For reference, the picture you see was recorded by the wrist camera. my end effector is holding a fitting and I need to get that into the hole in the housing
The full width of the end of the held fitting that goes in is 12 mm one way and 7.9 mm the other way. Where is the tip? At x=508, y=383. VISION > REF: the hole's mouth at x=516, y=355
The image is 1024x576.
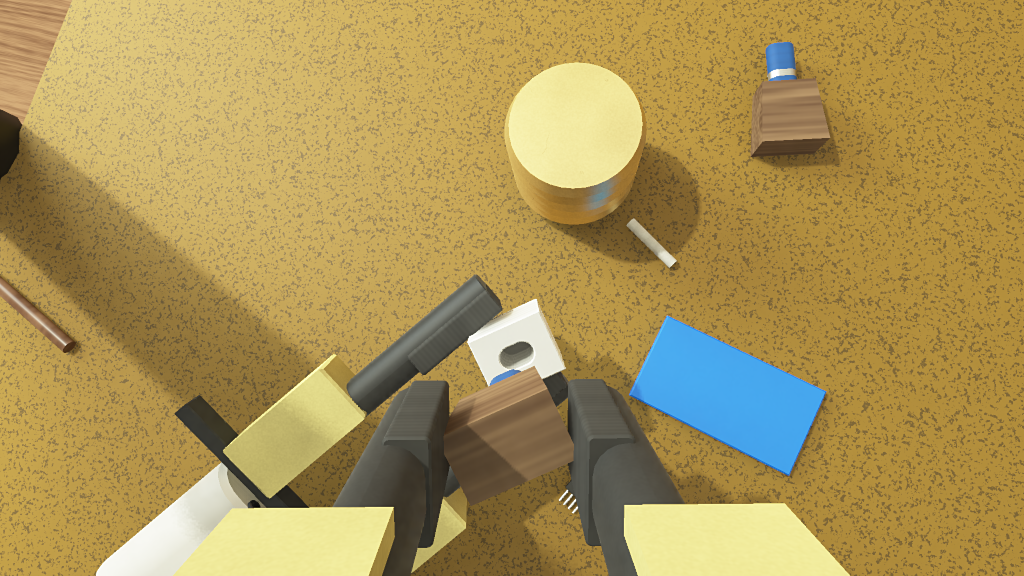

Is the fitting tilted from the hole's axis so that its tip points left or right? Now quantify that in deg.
0 degrees
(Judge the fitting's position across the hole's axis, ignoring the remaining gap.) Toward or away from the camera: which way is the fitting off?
Away from the camera
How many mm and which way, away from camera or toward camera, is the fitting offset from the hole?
3.6 mm away from the camera.
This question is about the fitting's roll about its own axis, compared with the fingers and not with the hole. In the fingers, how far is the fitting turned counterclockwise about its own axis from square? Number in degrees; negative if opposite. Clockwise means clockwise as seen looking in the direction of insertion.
25
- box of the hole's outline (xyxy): [499, 341, 534, 369]
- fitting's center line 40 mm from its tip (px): x=508, y=433
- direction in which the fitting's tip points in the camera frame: [-0.01, -0.15, 0.99]
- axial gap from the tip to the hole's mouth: 19.1 mm
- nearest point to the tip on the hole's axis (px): x=517, y=372
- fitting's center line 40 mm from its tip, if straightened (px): x=507, y=434
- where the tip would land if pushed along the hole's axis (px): x=508, y=366
